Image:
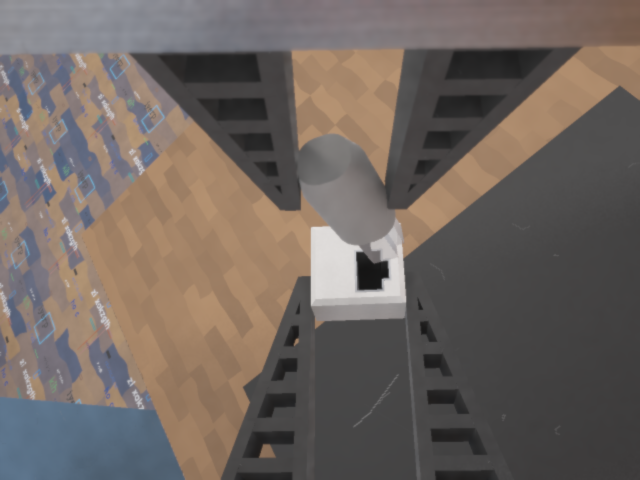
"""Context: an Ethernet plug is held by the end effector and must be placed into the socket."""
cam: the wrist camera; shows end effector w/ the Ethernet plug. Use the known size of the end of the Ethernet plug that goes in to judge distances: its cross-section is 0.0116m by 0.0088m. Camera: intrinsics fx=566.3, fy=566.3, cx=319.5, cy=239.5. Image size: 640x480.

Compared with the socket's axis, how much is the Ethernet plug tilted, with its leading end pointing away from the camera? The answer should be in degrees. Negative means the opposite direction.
0
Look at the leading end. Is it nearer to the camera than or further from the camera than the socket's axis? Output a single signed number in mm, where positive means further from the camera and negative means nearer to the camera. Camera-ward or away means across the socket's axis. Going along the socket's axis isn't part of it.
-0.1
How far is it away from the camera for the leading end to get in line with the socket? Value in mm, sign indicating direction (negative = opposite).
0.1
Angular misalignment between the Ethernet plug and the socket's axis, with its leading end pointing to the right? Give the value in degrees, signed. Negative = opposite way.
16
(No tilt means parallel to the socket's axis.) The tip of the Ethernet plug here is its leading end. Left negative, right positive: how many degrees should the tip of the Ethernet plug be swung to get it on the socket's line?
-16°
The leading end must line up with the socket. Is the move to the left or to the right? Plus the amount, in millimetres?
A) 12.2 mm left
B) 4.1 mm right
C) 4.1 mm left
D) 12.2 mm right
C
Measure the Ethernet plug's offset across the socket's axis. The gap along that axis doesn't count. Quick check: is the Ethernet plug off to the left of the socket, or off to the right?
It's off to the right.
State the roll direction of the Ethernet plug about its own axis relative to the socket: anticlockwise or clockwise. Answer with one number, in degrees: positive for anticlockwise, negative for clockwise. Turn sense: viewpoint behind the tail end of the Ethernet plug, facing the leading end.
6
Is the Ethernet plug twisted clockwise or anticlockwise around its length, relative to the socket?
anticlockwise
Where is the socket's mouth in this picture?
(368,270)
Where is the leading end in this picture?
(382,240)
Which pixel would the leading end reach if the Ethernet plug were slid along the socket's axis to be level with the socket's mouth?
(382,270)
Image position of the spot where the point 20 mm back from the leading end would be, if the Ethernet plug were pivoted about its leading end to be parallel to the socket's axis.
(382,204)
